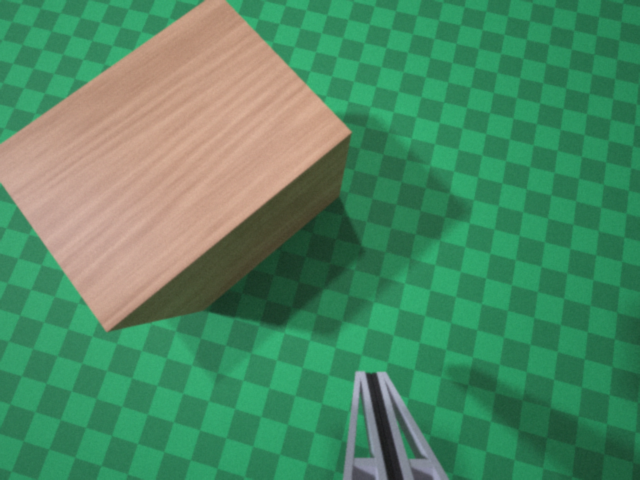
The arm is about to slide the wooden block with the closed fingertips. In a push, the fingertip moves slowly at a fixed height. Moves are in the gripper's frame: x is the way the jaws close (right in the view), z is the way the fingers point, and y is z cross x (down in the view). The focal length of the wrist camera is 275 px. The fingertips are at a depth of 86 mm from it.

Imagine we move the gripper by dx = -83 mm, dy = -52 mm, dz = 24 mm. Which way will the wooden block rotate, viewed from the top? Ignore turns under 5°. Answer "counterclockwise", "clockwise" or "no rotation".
clockwise

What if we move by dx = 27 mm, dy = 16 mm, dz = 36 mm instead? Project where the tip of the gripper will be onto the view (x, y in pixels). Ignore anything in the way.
(414, 347)

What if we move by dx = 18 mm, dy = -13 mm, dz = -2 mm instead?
(436, 347)

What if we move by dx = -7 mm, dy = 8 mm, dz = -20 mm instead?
(352, 462)

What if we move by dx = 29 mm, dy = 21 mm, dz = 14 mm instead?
(436, 396)

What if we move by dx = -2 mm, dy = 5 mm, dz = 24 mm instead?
(354, 344)

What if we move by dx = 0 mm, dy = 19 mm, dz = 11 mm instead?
(362, 399)

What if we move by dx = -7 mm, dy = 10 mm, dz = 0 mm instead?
(348, 403)
